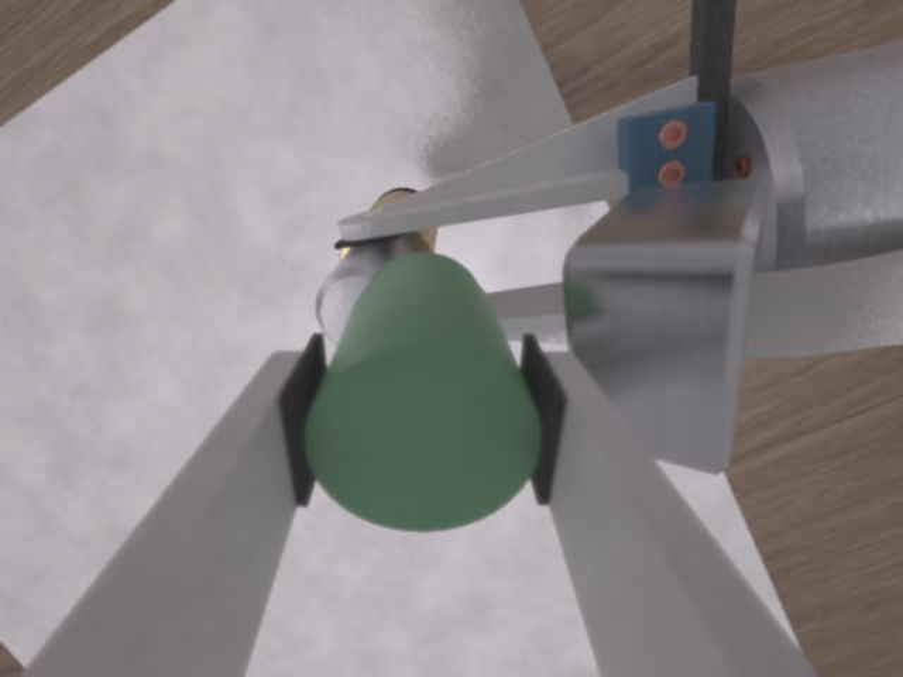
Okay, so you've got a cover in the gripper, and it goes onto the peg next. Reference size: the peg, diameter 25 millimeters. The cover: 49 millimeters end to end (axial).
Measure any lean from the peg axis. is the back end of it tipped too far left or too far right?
right

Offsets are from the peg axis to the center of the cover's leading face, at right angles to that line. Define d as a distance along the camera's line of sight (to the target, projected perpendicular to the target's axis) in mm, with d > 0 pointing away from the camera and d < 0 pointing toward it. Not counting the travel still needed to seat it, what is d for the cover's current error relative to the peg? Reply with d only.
-6.3

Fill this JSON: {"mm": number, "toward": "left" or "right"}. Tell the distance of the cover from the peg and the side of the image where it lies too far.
{"mm": 13.8, "toward": "right"}

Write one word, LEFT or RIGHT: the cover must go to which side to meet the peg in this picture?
LEFT
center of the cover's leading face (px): [424, 311]
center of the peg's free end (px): [363, 316]
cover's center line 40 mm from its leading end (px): [423, 409]
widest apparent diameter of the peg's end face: 86 px
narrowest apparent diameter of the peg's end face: 76 px
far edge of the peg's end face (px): [354, 351]
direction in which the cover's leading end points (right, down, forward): [-0.02, -0.43, 0.90]
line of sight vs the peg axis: 26 deg
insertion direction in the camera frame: [0.03, -0.44, 0.90]
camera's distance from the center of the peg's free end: 10.9 cm
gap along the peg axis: 1.1 mm
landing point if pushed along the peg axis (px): [424, 309]
